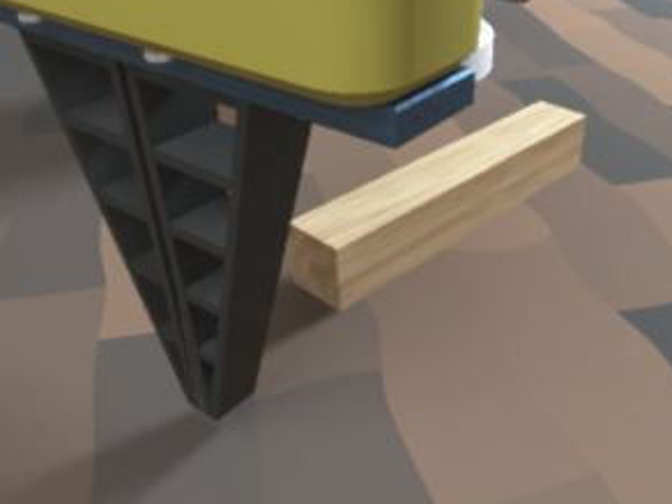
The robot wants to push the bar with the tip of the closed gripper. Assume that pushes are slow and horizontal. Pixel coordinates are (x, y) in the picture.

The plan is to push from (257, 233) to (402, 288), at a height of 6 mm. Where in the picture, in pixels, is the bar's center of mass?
(456, 189)

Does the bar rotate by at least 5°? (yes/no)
yes
